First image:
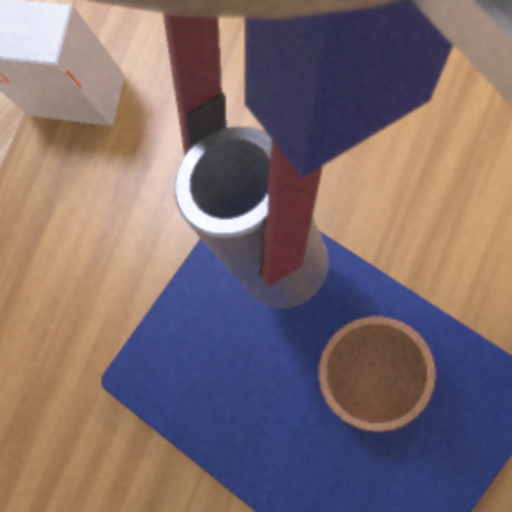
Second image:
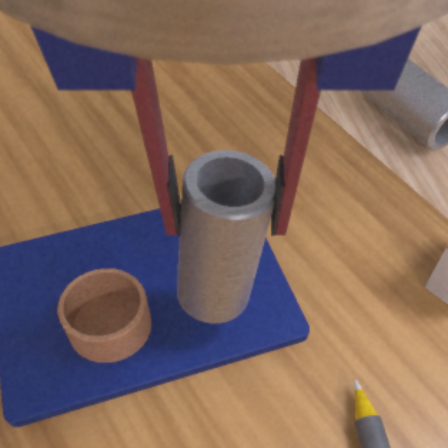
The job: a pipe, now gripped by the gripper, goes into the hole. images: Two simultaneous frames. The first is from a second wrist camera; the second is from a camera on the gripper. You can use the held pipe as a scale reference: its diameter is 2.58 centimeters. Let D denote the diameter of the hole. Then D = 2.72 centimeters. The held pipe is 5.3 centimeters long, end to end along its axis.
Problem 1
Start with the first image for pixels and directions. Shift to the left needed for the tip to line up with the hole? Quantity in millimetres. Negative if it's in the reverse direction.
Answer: -24.7
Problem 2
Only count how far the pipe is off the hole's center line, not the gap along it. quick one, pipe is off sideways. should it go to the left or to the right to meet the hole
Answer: to the right
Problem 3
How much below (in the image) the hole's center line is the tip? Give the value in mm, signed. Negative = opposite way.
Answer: -30.9
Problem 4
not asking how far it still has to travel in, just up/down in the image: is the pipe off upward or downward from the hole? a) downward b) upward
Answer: b
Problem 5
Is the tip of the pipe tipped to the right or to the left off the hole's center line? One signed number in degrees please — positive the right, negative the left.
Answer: +3
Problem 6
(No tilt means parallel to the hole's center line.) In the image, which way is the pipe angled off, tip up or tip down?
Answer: Tip down
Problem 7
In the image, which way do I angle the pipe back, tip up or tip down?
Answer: Tip up
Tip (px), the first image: (283, 264)
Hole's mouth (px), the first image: (375, 372)
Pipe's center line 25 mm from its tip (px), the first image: (262, 230)
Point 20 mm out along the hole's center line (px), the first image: (373, 365)
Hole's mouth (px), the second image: (102, 303)
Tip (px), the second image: (213, 291)
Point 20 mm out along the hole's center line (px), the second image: (90, 268)
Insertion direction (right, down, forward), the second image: [0.00, 0.55, 0.84]
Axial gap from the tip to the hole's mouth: 3.1 mm
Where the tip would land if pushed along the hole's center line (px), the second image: (213, 296)
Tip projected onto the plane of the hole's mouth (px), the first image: (285, 267)
